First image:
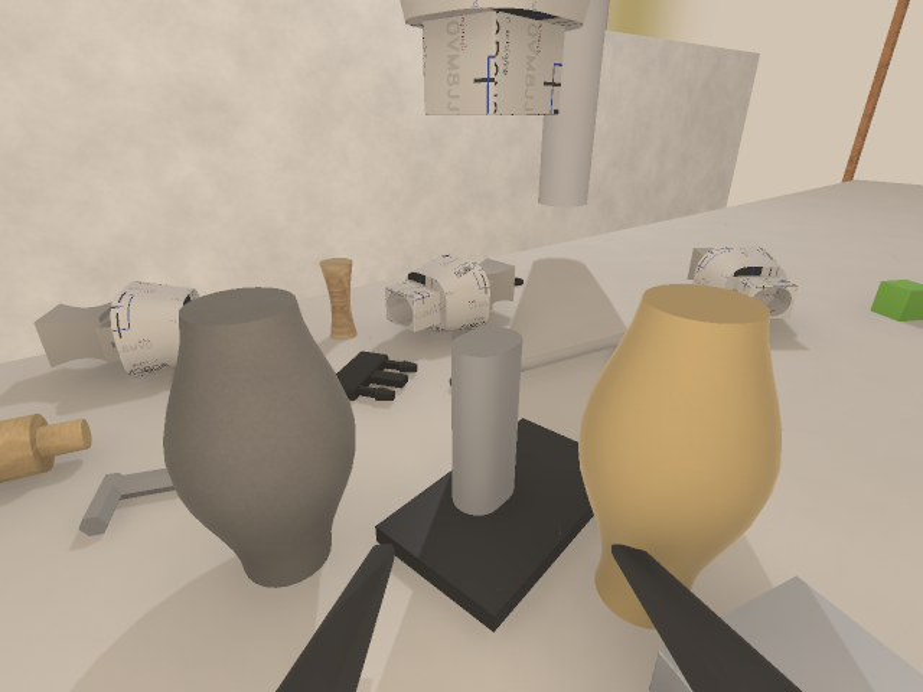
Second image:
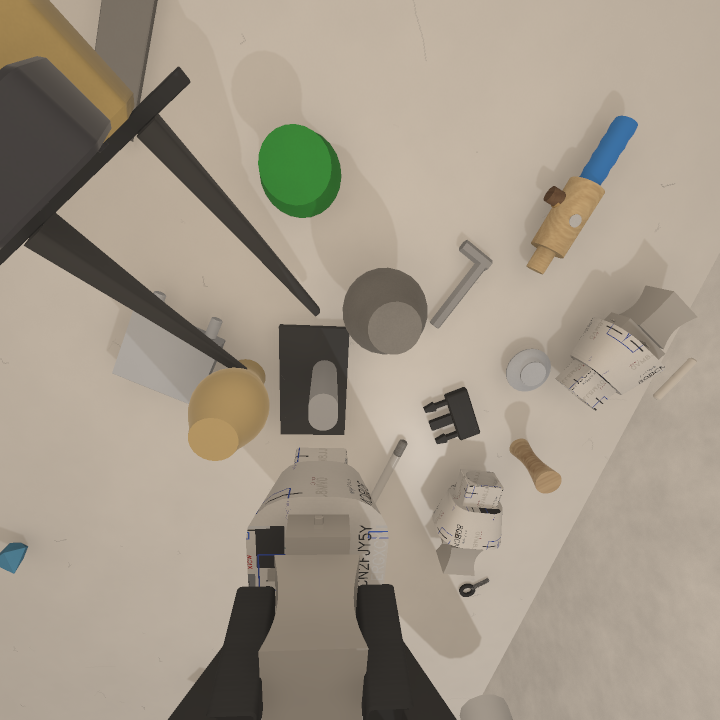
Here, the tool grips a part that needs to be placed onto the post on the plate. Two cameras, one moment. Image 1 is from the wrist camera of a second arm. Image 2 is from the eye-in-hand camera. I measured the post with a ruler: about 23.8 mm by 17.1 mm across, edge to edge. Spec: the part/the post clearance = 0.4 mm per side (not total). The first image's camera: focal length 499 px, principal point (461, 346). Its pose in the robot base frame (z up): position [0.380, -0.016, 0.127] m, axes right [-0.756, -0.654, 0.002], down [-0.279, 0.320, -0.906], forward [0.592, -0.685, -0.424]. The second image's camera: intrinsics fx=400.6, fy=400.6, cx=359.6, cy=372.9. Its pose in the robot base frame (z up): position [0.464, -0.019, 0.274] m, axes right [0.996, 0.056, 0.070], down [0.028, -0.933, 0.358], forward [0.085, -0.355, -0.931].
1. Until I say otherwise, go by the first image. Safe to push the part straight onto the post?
Yes. It's lined up and straight, so slide it straight on.
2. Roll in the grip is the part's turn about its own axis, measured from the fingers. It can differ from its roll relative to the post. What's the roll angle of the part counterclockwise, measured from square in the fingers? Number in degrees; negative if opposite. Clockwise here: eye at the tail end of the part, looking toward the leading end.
0
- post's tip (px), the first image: (487, 340)
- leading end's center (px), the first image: (493, 115)
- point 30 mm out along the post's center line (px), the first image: (489, 241)
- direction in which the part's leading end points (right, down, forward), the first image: [0.00, 0.91, 0.42]
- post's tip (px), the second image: (323, 412)
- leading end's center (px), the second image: (320, 475)
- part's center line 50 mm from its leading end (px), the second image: (317, 568)
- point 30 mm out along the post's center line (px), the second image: (322, 438)
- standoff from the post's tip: 61 mm
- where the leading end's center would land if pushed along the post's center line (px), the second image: (323, 412)
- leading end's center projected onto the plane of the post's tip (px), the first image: (487, 340)
